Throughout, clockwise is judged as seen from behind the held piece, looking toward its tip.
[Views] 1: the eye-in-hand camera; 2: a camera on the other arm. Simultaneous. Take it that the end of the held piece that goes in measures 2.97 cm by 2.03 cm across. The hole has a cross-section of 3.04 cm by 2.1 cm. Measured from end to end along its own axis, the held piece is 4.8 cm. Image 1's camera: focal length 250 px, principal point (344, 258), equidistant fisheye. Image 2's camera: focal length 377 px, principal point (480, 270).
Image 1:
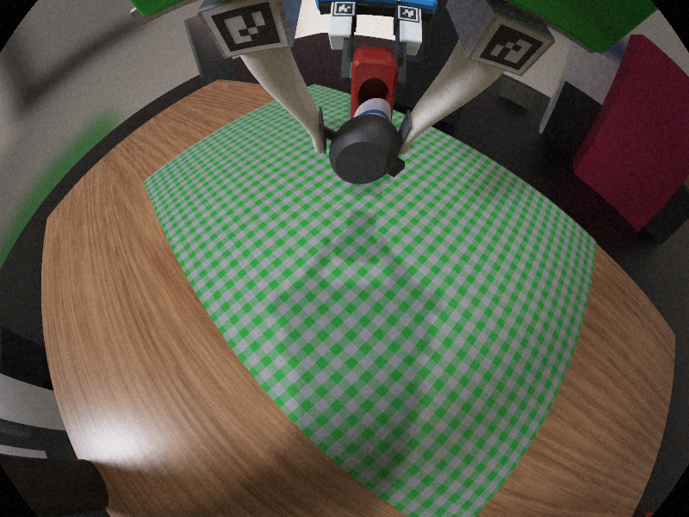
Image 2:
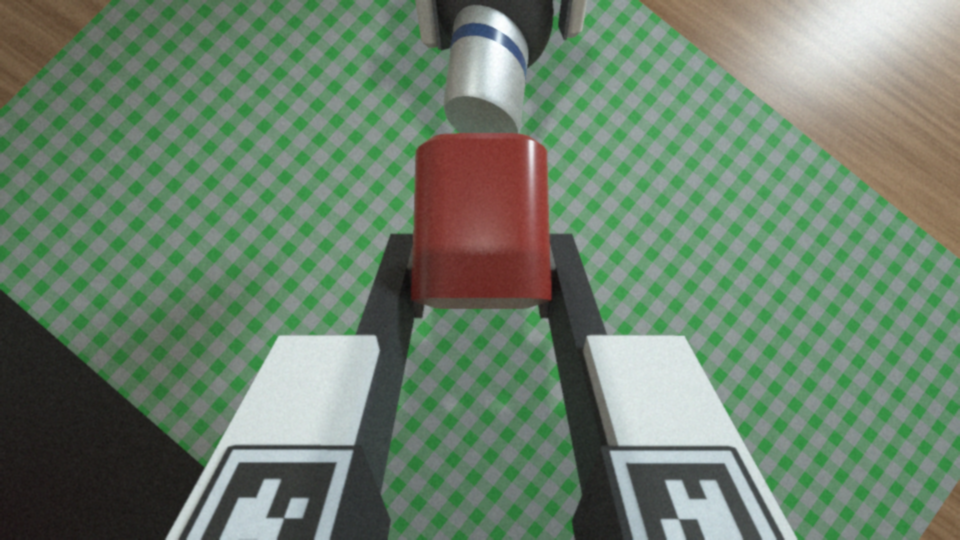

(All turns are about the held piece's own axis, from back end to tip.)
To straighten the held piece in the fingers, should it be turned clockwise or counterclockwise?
counterclockwise
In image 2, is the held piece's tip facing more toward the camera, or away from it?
toward
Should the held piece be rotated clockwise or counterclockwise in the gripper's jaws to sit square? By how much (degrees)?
counterclockwise, 27 degrees
